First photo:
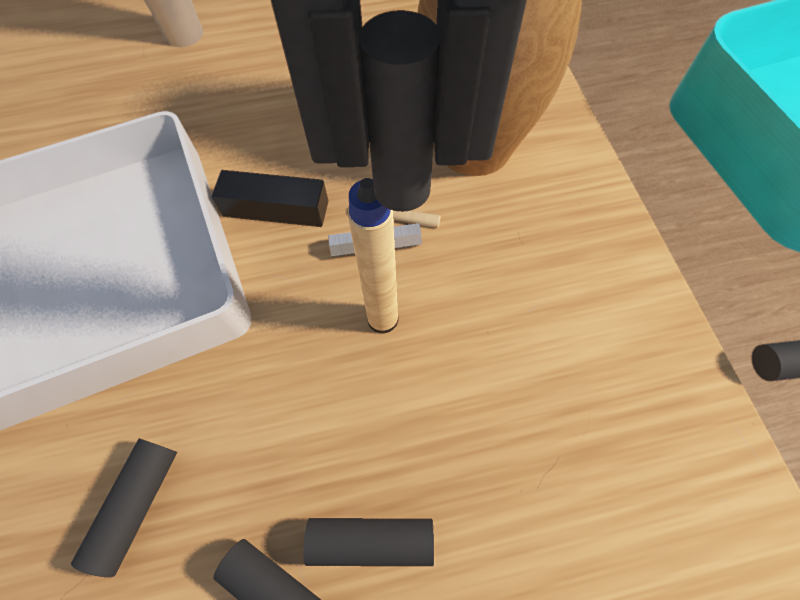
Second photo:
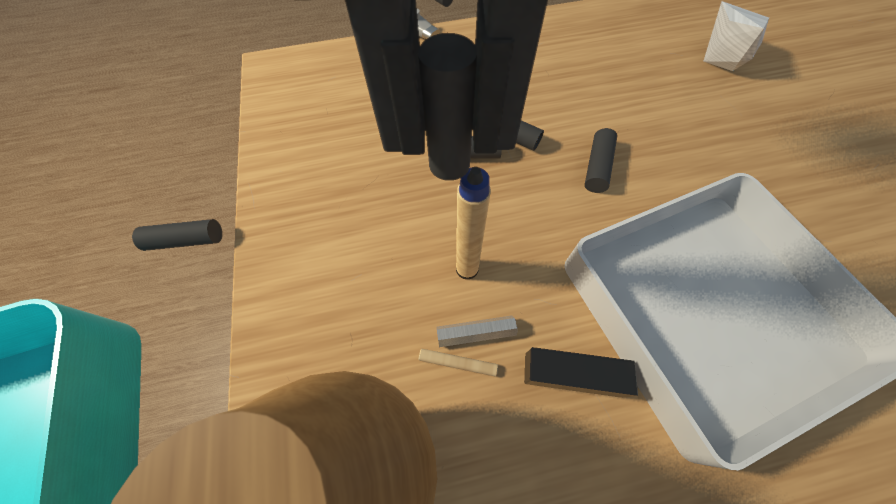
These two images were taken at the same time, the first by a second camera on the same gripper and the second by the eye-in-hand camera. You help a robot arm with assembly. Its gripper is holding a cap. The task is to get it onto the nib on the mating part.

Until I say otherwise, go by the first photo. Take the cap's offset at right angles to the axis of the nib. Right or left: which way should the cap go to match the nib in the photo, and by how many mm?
Left, 10.8 mm

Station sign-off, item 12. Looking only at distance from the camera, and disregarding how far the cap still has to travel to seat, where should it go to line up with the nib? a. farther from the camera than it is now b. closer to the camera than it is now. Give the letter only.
a
